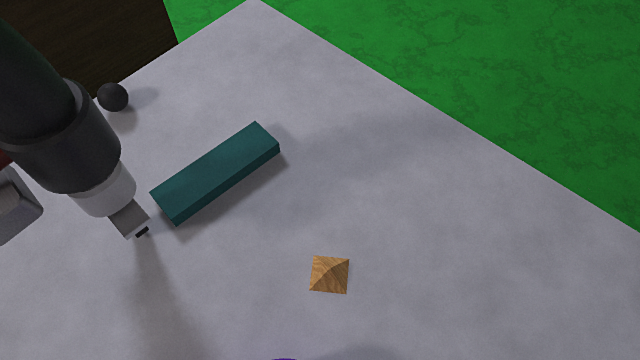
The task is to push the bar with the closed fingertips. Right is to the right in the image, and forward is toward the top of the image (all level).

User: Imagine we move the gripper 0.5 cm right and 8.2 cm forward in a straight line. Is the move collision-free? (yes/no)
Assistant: no
